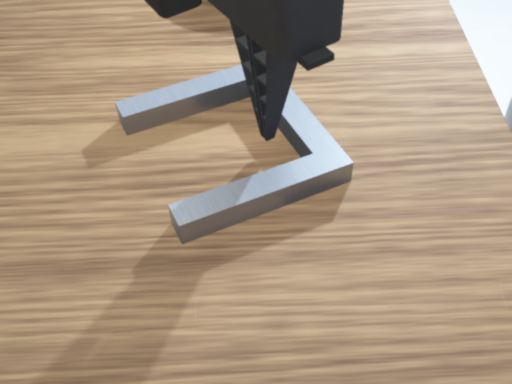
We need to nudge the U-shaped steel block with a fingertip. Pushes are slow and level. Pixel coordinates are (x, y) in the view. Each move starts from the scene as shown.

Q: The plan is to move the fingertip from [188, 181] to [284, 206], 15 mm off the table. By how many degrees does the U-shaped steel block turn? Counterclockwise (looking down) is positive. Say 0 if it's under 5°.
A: 24

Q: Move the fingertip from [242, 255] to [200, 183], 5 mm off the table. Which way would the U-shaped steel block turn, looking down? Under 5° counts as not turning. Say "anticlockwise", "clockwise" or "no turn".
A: clockwise

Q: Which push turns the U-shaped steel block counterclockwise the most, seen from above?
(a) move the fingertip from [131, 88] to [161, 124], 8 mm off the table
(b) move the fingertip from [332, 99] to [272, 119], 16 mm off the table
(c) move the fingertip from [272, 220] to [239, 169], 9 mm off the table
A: (a)
